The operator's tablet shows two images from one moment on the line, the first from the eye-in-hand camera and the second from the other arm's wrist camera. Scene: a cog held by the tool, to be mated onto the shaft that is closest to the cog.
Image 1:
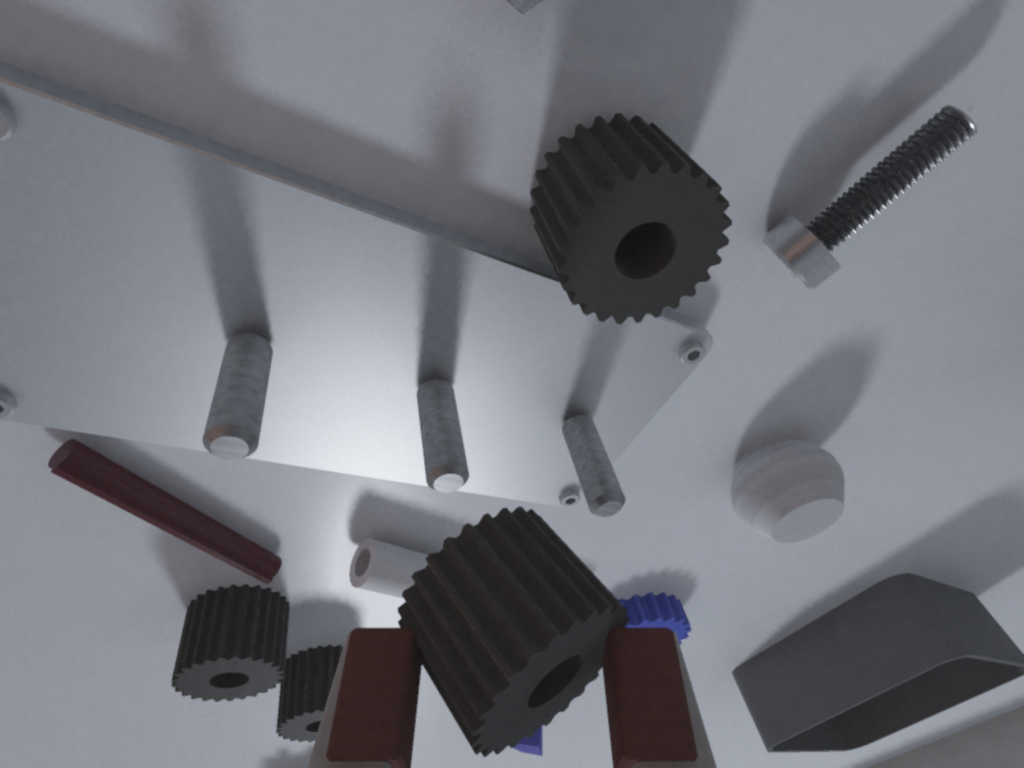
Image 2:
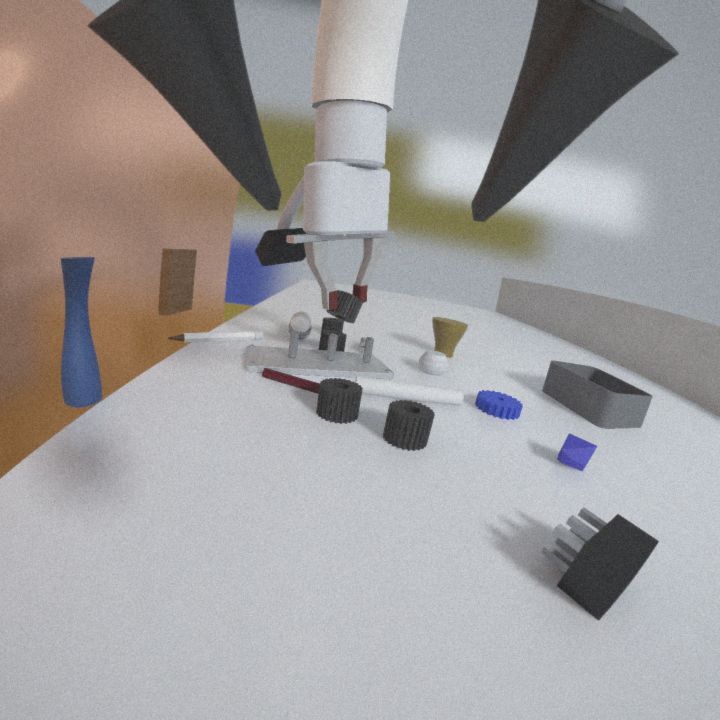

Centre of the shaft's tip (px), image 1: (448, 483)
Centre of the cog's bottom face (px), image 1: (475, 574)
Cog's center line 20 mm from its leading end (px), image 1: (548, 671)
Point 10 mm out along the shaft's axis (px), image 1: (455, 528)
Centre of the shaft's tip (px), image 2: (333, 334)
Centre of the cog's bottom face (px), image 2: (340, 317)
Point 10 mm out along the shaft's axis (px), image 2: (335, 324)
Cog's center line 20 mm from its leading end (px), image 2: (348, 298)
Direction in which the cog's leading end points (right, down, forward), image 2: [-0.40, 0.92, -0.07]
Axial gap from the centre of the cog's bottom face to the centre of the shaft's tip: 17.9 mm
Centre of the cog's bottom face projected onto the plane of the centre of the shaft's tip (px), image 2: (337, 335)
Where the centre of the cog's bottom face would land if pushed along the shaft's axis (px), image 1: (461, 490)
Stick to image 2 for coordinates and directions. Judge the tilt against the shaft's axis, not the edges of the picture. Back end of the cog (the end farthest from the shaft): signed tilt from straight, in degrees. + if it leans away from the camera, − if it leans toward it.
19.4°
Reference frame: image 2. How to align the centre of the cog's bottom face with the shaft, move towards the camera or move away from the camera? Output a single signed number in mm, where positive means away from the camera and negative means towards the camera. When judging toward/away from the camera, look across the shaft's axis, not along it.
0.4
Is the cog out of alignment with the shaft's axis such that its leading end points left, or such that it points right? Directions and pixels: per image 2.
Left
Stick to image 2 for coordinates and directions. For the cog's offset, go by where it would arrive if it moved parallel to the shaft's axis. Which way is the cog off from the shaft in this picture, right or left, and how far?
Right, 3.6 mm
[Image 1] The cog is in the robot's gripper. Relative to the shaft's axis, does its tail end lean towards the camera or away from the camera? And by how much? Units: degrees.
Towards, 2.3°
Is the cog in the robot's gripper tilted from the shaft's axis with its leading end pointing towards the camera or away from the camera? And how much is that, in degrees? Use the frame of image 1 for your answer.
Away, 2.3°
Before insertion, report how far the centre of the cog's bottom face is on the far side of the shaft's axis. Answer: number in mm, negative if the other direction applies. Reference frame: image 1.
2.8
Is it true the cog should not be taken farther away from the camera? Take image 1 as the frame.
Yes
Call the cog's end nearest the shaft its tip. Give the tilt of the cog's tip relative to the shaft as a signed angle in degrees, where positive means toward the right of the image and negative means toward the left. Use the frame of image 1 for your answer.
-24.5°
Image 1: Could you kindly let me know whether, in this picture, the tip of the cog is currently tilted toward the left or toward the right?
The tip is tilted toward the left.
